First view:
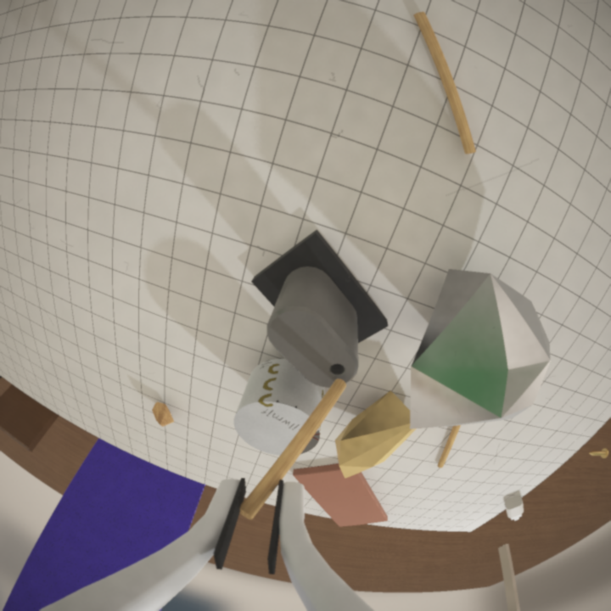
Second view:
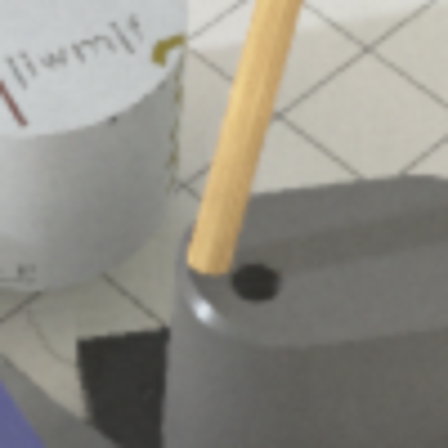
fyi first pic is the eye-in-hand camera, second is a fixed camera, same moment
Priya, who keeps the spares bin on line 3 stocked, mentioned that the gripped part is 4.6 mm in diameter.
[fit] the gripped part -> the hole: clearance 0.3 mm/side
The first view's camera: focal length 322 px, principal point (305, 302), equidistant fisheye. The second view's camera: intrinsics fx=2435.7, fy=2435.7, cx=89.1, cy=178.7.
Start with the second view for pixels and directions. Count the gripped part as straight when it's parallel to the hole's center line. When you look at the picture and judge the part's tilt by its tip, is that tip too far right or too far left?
The tip is too far left.
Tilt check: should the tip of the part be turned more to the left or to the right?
right
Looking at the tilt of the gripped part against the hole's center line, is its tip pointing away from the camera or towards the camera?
Towards
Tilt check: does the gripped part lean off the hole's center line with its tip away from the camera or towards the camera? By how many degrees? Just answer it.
Towards, 21 degrees
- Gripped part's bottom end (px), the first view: (340, 383)
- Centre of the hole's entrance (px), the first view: (337, 370)
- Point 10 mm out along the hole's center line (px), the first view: (336, 389)
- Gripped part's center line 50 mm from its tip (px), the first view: (262, 491)
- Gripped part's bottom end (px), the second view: (208, 262)
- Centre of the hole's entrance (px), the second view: (256, 280)
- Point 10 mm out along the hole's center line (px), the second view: (263, 222)
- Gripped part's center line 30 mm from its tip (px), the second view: (275, 17)
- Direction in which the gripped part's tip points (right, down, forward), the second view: [-0.20, 0.85, 0.49]
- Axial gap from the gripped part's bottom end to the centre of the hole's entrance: 1.6 mm
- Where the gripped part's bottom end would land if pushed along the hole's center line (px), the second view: (207, 271)
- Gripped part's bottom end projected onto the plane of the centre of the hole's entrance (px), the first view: (340, 380)
